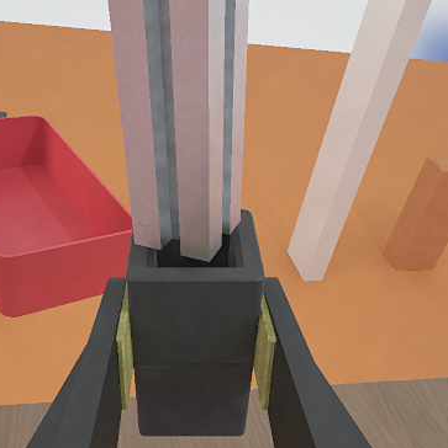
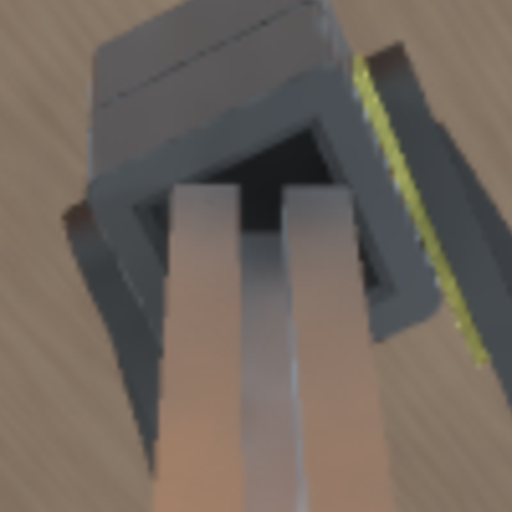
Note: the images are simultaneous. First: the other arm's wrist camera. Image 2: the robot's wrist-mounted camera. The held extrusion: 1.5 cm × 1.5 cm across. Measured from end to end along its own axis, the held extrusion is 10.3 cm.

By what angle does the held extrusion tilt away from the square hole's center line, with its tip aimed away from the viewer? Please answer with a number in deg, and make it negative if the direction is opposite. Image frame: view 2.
0
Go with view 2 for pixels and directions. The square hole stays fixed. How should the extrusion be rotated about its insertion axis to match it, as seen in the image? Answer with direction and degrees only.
counterclockwise 26 degrees
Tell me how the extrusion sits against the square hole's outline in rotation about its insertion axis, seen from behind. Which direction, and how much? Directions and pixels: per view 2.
Clockwise, 26 degrees
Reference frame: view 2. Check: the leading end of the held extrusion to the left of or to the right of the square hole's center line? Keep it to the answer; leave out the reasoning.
left
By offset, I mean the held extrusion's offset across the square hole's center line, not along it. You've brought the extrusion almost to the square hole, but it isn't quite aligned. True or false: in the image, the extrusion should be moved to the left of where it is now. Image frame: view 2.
False
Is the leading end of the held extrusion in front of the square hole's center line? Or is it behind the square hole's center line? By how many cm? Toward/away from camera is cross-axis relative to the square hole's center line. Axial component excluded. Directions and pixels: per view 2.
0.1 cm behind
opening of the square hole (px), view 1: x=194, y=240
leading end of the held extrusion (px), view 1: x=188, y=231
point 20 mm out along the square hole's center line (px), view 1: x=196, y=141
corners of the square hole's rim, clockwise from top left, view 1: x=155, y=219, x=231, y=219, x=237, y=264, x=152, y=264
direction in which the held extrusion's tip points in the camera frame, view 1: [0.04, 0.78, 0.63]
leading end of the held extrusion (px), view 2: x=259, y=271
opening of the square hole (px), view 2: x=266, y=250
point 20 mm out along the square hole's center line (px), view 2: x=279, y=332
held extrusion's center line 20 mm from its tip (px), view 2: x=263, y=359
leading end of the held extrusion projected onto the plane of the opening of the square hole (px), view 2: x=258, y=262
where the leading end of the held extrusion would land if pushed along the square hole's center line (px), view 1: x=188, y=242
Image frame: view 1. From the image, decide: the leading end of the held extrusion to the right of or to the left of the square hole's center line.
left
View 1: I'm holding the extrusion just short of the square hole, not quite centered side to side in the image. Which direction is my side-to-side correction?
Rightward.
